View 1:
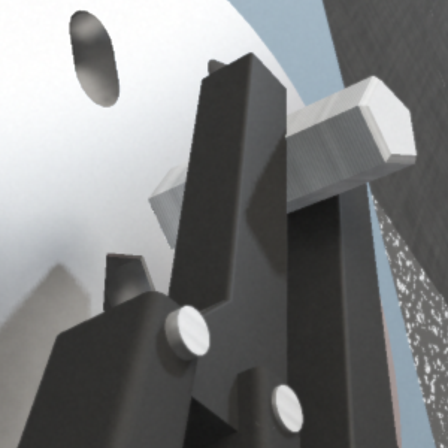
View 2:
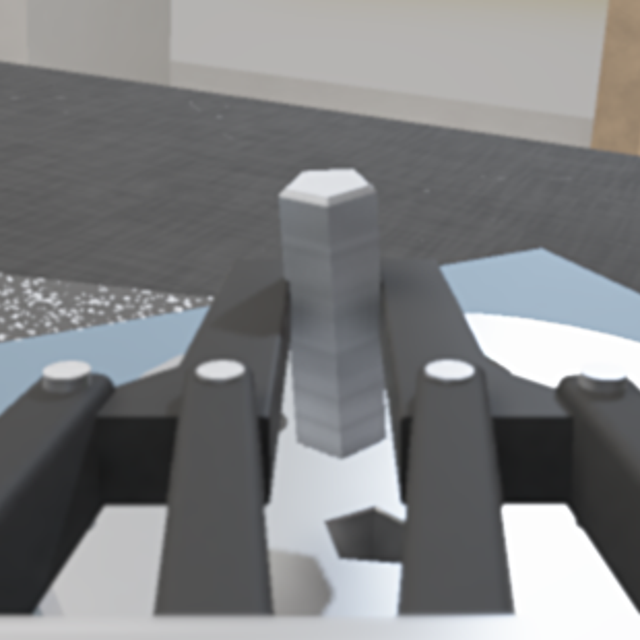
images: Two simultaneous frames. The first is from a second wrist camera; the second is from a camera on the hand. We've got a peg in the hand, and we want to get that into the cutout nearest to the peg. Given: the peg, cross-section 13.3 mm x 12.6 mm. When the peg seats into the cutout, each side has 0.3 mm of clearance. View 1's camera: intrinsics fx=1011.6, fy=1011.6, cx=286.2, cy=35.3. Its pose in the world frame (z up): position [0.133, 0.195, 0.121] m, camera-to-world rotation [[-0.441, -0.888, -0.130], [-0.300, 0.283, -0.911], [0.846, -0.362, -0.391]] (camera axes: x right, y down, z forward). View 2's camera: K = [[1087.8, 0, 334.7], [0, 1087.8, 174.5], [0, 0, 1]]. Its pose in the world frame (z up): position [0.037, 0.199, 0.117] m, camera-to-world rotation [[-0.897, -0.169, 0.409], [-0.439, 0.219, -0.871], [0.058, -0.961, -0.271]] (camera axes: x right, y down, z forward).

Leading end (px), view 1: (176, 213)
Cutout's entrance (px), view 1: (131, 294)
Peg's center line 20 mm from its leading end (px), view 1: (276, 170)
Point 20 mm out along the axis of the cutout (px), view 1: (238, 259)
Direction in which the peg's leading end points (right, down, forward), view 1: [-0.78, 0.40, 0.49]
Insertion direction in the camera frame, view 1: [-0.85, 0.36, 0.39]
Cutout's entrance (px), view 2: (373, 535)
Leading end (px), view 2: (341, 438)
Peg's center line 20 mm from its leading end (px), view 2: (335, 316)
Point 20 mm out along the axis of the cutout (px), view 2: (383, 409)
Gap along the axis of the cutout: 10.7 mm
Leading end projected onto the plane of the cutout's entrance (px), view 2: (337, 501)
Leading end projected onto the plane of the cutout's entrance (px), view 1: (121, 233)

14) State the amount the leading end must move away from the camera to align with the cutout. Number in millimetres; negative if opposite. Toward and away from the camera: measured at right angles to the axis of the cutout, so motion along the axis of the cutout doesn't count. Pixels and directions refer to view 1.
-2.3

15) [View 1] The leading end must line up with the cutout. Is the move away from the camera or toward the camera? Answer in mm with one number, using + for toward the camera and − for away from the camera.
2.3

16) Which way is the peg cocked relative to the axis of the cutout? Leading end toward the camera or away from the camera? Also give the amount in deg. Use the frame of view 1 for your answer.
7° away

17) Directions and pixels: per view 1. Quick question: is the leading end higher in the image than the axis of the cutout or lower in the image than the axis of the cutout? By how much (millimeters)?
9.4 mm higher

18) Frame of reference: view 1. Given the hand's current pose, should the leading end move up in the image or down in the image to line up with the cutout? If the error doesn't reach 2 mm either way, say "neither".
Down
